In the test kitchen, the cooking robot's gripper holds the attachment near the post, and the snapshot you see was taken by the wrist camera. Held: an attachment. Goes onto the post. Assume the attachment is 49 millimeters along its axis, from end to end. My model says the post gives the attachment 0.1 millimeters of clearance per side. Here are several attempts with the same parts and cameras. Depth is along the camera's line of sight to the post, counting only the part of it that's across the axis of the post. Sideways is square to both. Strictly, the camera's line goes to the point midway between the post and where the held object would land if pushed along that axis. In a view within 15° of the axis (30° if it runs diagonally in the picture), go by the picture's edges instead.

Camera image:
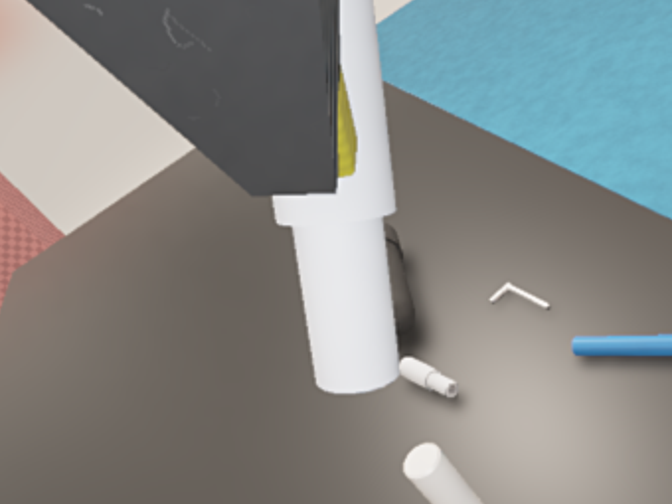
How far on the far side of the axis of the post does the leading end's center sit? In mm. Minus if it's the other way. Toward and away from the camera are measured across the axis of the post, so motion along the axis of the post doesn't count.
3.6
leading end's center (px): (358, 378)
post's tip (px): (420, 459)
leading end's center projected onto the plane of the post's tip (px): (411, 442)

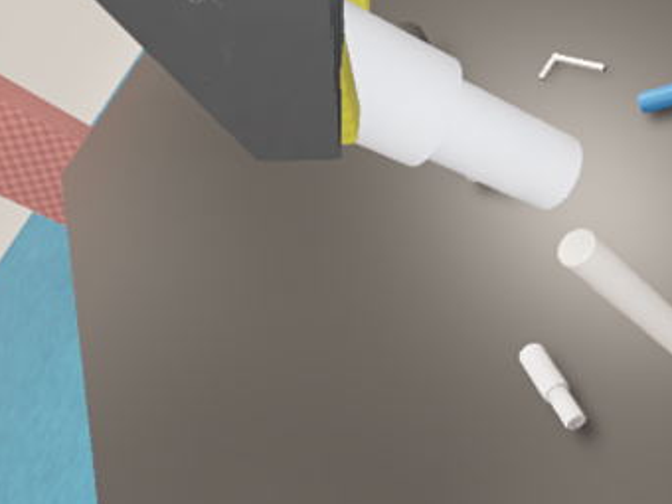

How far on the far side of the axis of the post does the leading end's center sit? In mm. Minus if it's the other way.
8.7
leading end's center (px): (557, 174)
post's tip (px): (574, 245)
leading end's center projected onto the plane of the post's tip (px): (567, 184)

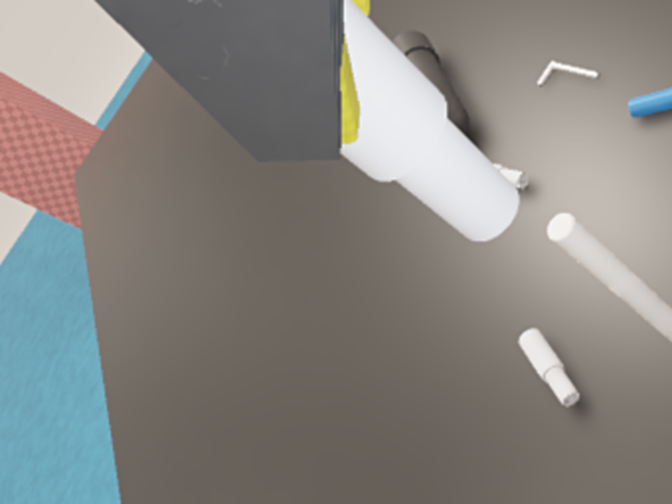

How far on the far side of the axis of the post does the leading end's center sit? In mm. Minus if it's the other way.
-9.6
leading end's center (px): (489, 211)
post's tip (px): (559, 225)
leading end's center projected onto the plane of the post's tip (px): (570, 276)

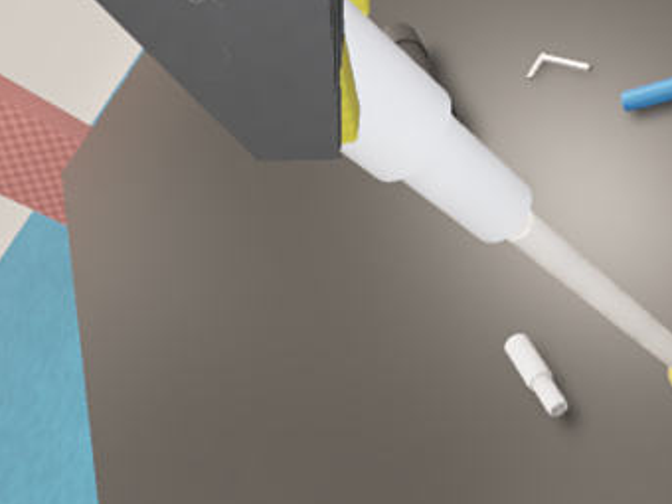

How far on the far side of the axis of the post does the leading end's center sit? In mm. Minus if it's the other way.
0.0
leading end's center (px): (503, 211)
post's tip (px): (516, 223)
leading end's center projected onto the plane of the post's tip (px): (516, 223)

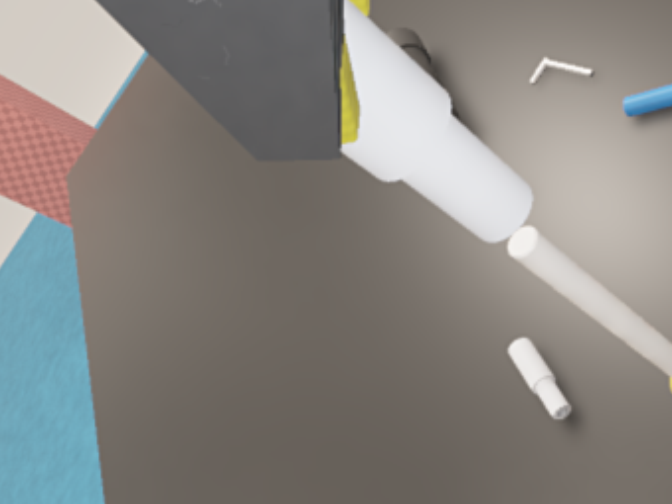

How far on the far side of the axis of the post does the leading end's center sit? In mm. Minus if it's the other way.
-1.1
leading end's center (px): (503, 211)
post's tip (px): (521, 241)
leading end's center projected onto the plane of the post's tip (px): (532, 234)

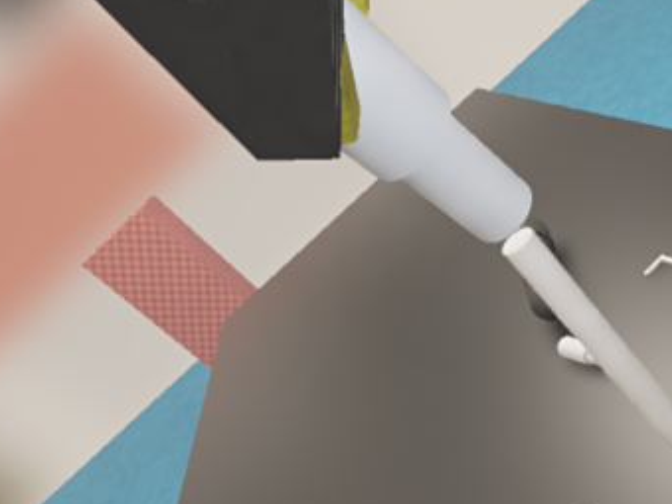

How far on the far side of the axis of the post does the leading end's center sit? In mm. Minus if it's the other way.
-0.4
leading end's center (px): (503, 211)
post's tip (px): (516, 240)
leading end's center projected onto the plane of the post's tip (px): (522, 235)

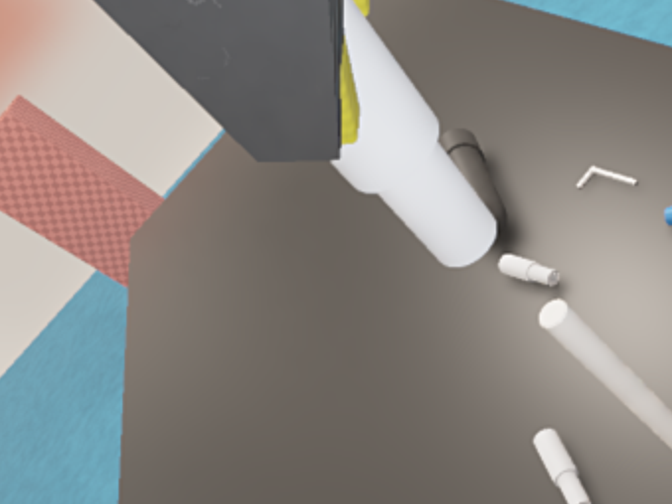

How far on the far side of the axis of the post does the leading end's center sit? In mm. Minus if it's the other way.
0.8
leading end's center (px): (466, 238)
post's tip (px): (551, 312)
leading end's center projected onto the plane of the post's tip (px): (545, 315)

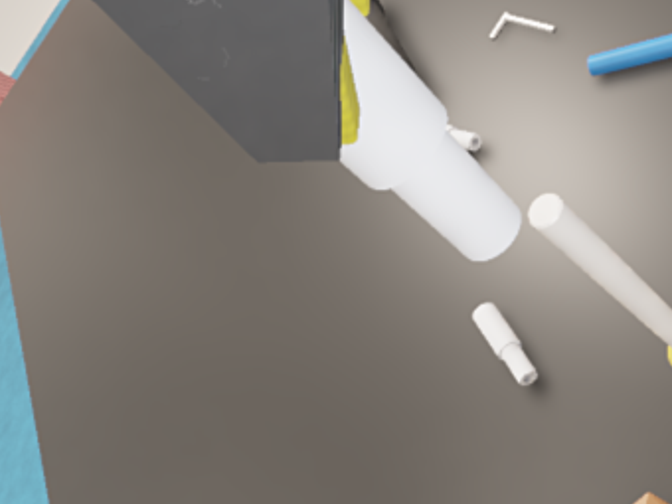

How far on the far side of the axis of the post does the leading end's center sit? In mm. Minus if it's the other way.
3.0
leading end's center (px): (491, 231)
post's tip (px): (543, 209)
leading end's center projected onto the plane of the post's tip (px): (499, 237)
